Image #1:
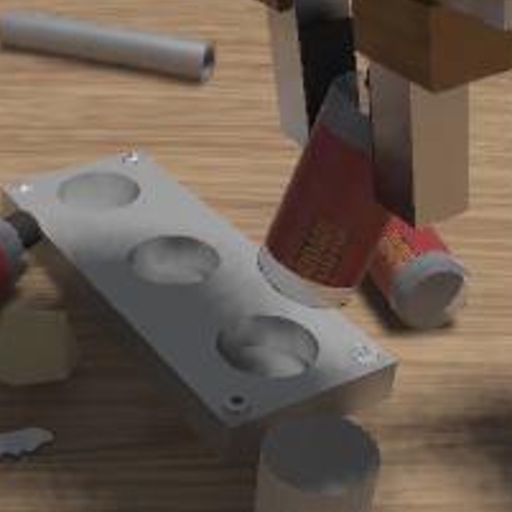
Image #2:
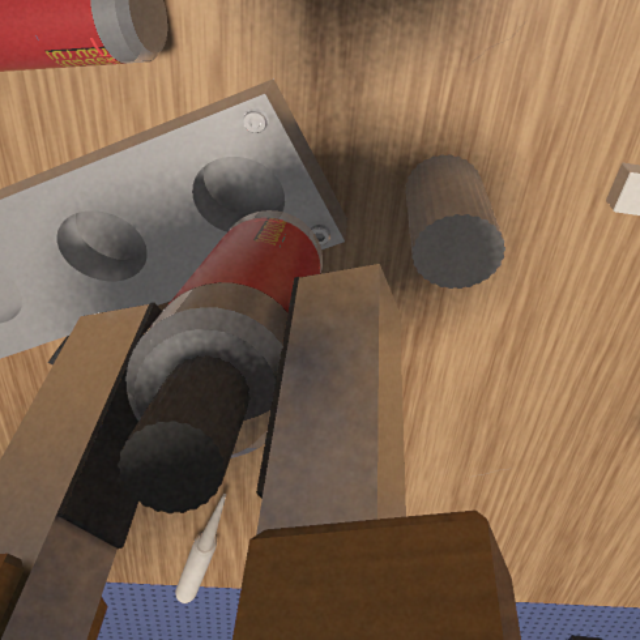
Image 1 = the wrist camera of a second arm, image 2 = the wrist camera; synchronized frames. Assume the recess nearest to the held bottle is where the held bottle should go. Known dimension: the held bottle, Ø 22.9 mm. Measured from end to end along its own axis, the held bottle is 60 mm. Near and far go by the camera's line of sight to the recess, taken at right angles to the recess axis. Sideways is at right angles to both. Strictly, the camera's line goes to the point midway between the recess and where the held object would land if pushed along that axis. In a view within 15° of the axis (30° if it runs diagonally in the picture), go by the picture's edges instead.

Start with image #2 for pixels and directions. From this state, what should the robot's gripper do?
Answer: Tilt the held bottle's tail end 5 degrees right and 16 degrees farther from the camera, pivoting on its leading end. Move the held bottle 13.0 mm left and 7.7 mm farther from the camera. Then push it straight in.
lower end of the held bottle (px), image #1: [302, 282]
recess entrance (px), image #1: [268, 345]
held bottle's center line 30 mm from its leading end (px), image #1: [356, 167]
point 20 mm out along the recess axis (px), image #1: [274, 277]
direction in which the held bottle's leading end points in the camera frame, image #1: [-0.33, 0.74, 0.59]
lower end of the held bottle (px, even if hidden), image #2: [272, 256]
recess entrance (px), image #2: [238, 197]
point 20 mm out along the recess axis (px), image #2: [218, 241]
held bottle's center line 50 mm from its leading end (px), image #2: [200, 408]
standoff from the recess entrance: 28.3 mm
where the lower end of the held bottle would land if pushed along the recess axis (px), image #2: [292, 190]
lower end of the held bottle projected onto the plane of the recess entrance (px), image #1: [290, 382]
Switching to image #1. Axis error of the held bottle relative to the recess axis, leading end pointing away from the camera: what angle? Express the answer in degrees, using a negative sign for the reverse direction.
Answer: -4
